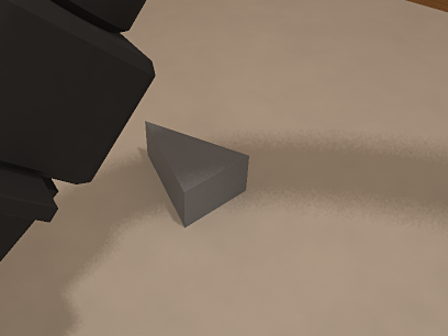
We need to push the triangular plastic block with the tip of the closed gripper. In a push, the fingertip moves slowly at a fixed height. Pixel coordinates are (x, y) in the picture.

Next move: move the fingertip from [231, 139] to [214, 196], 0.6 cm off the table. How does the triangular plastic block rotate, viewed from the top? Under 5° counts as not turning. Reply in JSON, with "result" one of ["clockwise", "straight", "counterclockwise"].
{"result": "clockwise"}
